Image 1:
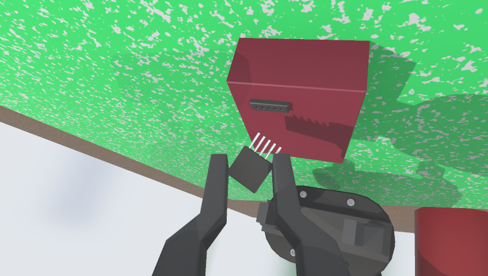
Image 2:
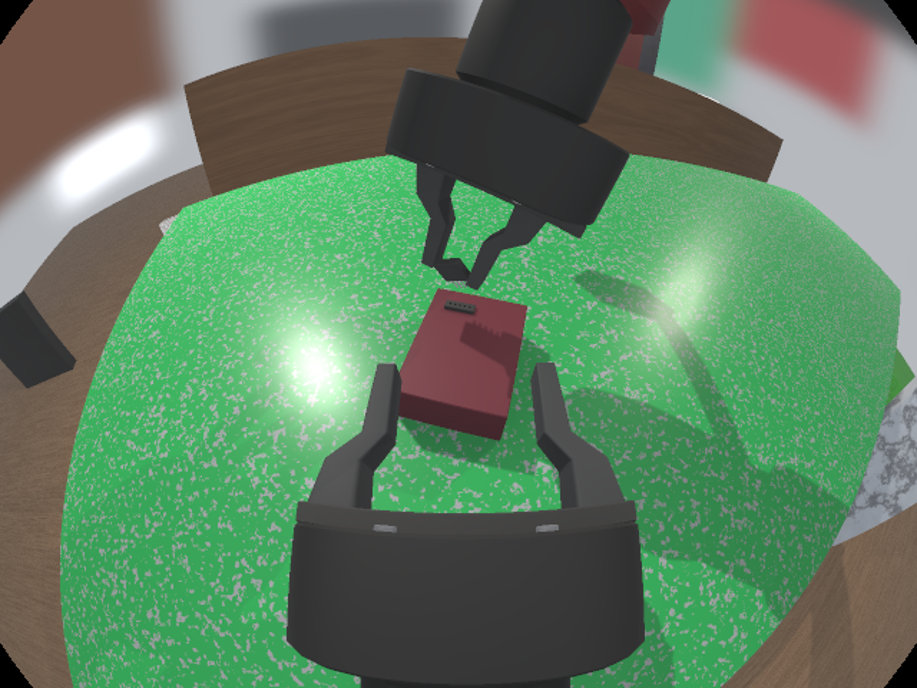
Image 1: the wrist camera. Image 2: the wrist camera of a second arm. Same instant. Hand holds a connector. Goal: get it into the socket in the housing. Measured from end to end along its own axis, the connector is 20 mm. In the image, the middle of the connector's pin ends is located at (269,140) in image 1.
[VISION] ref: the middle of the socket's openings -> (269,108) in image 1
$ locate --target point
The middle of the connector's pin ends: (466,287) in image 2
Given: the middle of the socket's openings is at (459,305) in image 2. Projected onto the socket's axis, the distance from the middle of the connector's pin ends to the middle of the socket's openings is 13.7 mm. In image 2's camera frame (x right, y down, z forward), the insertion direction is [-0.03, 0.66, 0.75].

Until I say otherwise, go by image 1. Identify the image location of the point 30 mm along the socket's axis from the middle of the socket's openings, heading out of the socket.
(253,177)
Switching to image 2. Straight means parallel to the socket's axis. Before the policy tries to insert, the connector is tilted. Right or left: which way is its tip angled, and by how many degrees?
Right, 29.2 degrees
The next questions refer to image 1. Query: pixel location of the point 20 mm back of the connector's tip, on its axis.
(241,182)
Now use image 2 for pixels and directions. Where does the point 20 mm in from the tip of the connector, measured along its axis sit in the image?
(445,261)
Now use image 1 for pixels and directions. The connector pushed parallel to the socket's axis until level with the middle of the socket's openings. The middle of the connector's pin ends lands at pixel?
(276,110)
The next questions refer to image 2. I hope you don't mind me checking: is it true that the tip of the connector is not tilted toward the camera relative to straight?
Yes
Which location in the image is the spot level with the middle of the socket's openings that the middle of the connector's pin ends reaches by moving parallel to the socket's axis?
(464,307)
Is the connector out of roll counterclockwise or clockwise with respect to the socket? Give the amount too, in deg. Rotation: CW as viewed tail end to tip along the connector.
clockwise, 9.2°
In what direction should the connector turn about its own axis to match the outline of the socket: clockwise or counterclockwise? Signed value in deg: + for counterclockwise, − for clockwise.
+9.2
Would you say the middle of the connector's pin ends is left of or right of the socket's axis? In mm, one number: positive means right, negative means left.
+3
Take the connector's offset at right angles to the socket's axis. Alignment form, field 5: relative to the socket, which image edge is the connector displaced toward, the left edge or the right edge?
Right edge
